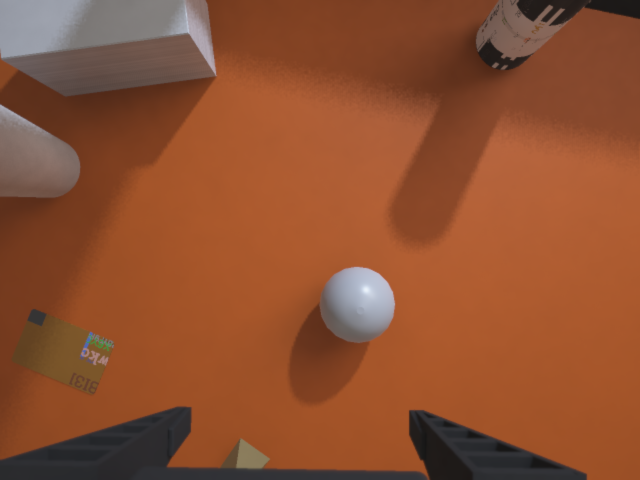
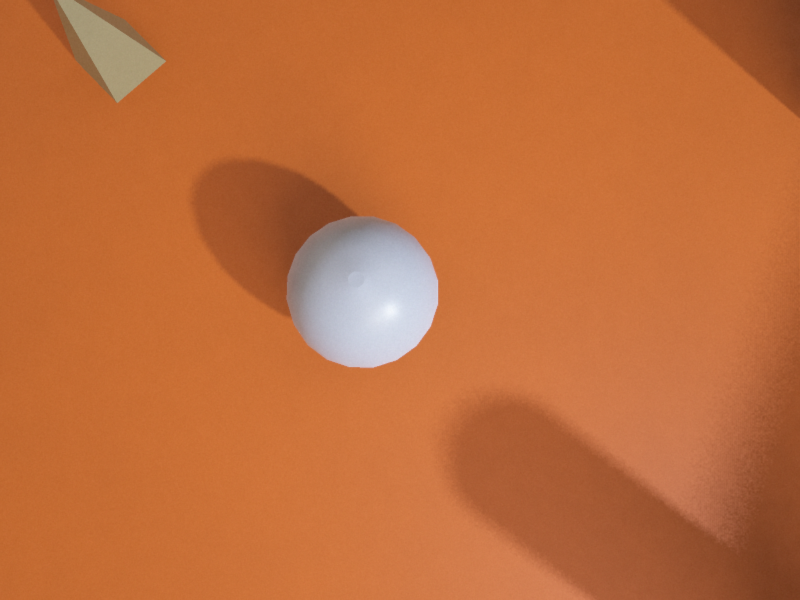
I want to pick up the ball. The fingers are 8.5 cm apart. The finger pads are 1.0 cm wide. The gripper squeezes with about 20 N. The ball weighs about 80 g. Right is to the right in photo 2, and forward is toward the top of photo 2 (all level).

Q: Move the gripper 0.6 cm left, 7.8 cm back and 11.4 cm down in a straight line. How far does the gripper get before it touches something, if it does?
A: All the way
